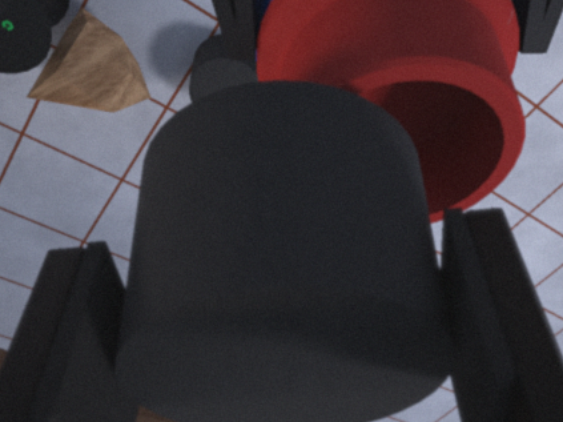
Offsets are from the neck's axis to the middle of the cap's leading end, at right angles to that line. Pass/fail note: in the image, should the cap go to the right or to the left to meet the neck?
To the right
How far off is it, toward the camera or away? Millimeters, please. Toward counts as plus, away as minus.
-0.8 mm
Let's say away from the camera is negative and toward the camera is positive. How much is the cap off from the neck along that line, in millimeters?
-0.8 mm
